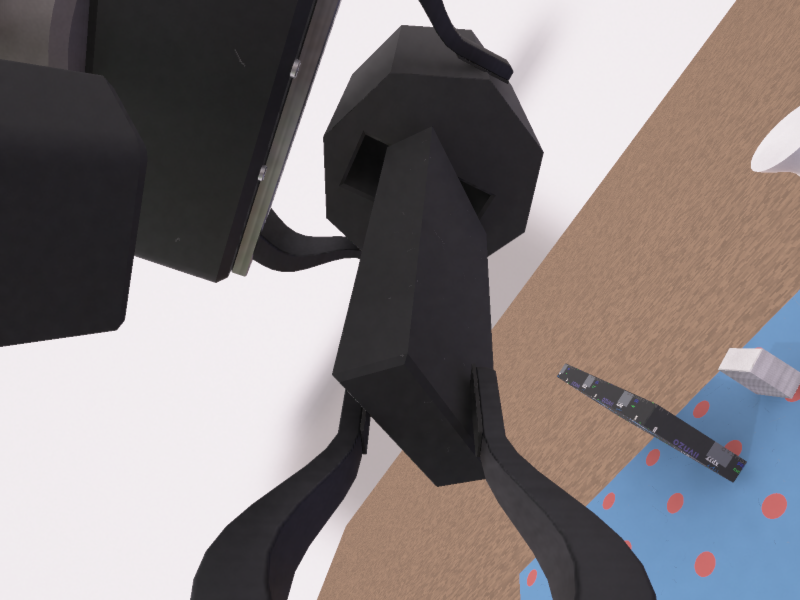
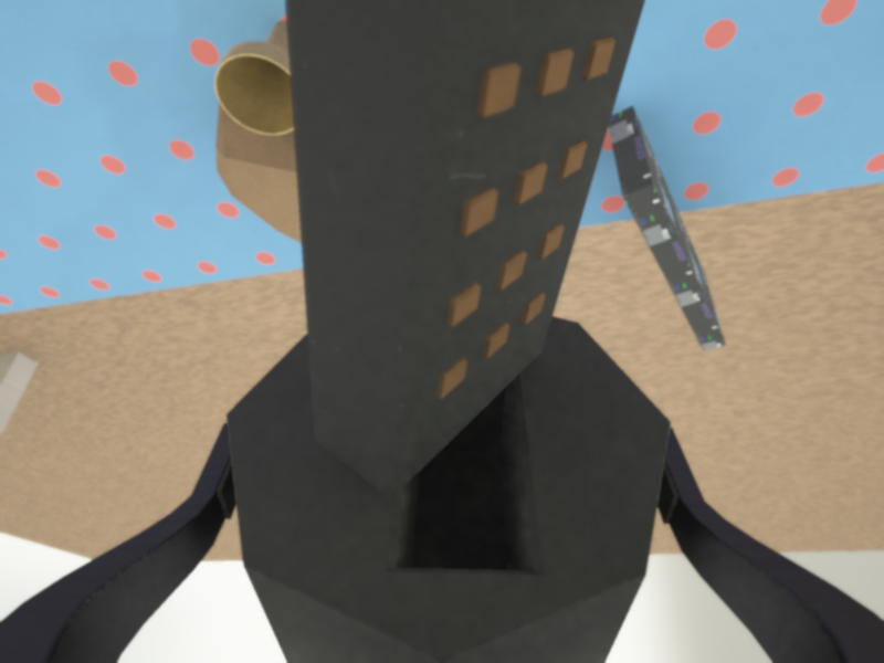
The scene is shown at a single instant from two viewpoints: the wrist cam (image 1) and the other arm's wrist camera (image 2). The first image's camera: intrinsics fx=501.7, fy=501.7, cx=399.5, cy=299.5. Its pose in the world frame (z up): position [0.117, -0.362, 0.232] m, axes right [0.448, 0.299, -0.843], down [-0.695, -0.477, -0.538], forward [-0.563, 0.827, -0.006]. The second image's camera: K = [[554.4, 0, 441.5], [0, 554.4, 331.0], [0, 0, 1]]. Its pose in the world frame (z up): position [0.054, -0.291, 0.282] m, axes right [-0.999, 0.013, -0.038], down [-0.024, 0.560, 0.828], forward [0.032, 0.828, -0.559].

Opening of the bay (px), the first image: x=417, y=190
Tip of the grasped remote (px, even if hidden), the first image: x=439, y=191
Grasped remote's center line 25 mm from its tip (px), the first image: x=436, y=236
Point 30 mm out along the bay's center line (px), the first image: x=415, y=237
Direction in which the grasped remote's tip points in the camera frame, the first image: [0.09, -0.68, 0.73]
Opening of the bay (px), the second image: x=463, y=431
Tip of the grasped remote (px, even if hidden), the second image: x=440, y=395
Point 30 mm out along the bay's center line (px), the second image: x=469, y=275
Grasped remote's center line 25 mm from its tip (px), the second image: x=458, y=271
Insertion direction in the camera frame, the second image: [0.00, 0.77, 0.63]
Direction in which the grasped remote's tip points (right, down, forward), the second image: [-0.10, 0.77, 0.64]
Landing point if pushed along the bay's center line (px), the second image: x=440, y=403
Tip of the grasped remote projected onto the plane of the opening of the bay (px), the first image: x=439, y=188

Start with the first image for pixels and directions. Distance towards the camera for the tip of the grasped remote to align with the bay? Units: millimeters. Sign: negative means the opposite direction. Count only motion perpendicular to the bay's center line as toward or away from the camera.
-0.6

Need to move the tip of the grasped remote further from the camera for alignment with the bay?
Yes

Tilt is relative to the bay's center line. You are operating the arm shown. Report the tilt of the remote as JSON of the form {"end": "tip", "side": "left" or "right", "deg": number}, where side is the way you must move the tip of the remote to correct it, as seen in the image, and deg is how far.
{"end": "tip", "side": "left", "deg": 3}

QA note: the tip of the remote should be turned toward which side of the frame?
Left

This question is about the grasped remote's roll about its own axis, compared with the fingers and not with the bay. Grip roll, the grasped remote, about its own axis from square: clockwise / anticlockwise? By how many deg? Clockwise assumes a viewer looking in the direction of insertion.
27 degrees anticlockwise

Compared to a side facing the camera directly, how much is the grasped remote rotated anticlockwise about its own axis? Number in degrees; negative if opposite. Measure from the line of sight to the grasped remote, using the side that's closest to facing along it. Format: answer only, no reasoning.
29

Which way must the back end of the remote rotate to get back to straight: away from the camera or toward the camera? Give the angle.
Toward the camera, 5°

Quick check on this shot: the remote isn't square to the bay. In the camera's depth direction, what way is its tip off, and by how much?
Toward the camera, 5°

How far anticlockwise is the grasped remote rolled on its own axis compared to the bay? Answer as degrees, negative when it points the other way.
-36

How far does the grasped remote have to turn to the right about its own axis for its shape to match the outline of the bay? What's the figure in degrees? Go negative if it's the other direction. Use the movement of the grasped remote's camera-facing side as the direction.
-36
